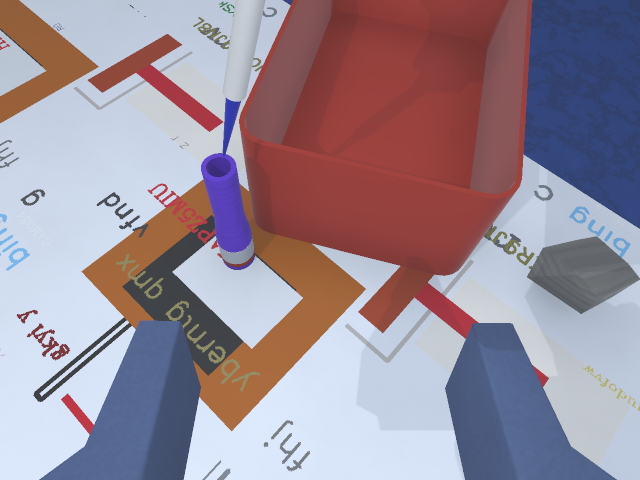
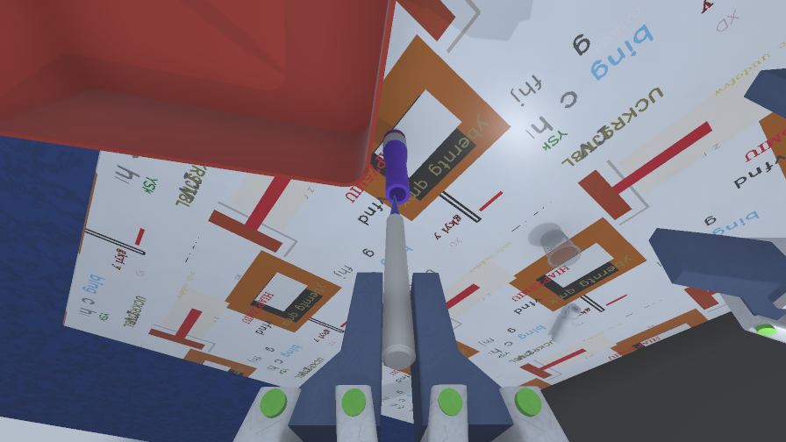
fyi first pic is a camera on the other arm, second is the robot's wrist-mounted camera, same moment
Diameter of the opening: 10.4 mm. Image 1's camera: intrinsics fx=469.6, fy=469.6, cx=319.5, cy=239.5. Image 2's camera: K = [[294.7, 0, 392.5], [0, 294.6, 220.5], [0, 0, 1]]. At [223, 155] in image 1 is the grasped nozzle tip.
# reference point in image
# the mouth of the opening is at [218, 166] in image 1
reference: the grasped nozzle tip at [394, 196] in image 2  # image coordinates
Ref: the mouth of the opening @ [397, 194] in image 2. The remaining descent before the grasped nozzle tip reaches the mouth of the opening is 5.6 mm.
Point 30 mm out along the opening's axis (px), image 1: [207, 116]
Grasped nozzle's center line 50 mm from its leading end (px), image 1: [240, 59]
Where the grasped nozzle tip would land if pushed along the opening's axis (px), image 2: [394, 191]

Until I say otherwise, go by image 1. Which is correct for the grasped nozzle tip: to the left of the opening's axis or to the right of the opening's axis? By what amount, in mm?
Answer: Right, 3 mm
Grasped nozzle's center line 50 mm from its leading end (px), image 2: [395, 235]

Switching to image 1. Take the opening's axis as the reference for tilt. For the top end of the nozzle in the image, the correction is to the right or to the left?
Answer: left
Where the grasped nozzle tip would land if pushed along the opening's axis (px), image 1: [225, 163]
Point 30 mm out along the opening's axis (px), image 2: [399, 225]

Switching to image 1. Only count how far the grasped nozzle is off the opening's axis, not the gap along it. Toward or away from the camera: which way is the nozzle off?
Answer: Away from the camera

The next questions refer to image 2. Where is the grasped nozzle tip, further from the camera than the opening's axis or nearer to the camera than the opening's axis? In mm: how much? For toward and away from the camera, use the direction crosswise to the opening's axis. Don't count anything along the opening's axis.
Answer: Nearer, 3 mm

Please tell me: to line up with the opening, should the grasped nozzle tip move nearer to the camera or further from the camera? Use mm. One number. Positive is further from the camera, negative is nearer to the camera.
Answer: 3
